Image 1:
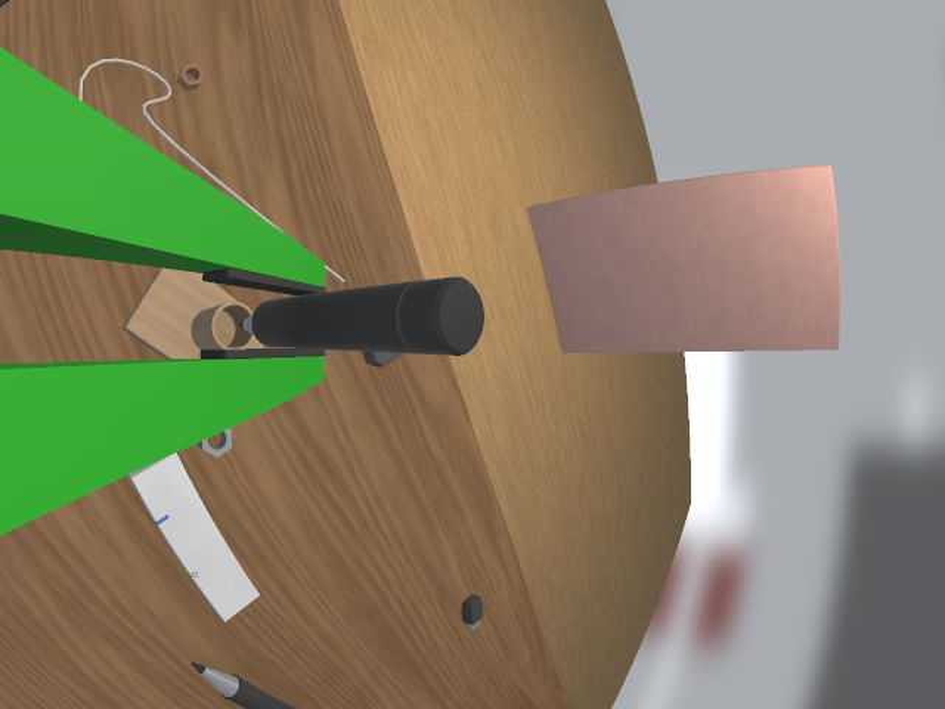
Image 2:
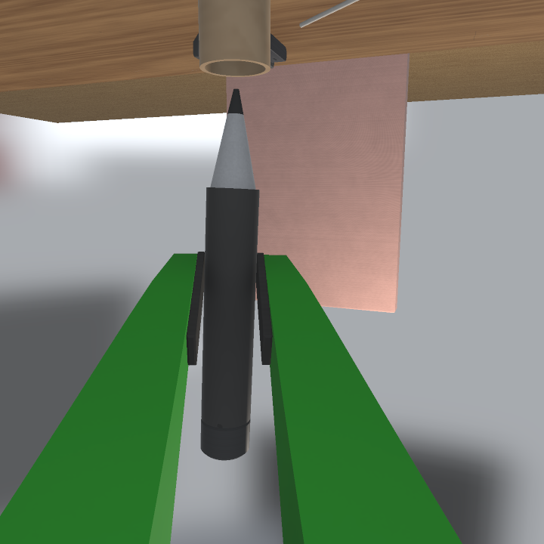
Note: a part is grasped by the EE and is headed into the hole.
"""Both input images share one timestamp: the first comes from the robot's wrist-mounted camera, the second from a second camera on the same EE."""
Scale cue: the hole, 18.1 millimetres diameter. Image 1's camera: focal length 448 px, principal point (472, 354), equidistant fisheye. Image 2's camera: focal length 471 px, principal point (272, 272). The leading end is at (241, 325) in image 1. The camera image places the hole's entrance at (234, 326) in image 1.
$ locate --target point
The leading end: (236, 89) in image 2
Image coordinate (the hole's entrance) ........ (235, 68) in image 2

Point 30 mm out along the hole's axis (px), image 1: (264, 321)
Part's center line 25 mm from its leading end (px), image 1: (266, 323)
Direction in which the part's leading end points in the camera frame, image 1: [-0.79, -0.03, 0.62]
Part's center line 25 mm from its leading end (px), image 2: (233, 173)
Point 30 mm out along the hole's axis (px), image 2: (236, 171)
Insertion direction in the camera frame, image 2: [0.00, -0.98, -0.17]
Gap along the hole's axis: 5.6 mm
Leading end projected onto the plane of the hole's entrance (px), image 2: (236, 69)
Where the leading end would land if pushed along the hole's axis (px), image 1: (236, 325)
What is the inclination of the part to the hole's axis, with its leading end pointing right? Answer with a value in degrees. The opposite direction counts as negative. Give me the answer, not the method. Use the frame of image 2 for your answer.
2.5
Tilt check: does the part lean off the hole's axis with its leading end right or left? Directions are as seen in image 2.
Right
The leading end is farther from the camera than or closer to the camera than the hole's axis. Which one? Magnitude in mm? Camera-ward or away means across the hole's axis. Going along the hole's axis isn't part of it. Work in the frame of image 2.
0.9 mm farther
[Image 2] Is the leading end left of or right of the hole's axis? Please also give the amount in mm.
0.3 mm right
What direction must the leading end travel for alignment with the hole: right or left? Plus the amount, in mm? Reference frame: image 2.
0.3 mm left
